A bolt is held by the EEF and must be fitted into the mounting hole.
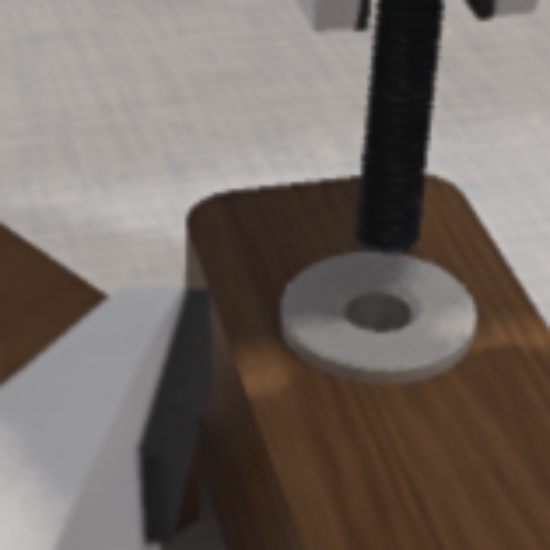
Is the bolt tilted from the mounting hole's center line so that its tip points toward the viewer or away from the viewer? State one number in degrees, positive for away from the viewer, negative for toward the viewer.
-4

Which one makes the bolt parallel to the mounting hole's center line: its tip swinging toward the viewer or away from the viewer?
Away

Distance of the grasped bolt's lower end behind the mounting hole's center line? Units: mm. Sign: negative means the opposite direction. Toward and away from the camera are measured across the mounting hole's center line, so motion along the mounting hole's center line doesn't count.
-1

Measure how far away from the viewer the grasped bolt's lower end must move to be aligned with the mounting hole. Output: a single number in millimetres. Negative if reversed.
1

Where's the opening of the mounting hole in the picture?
(379, 305)

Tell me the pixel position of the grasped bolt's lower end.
(386, 238)

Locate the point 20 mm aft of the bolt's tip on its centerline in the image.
(402, 86)

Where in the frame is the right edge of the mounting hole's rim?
(413, 308)

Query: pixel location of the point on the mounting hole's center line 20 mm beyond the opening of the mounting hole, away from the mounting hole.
(389, 166)

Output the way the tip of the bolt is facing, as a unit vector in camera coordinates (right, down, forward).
[-0.10, 0.92, 0.37]

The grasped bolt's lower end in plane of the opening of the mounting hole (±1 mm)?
No

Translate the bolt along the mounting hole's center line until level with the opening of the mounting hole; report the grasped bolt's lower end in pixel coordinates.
(380, 309)
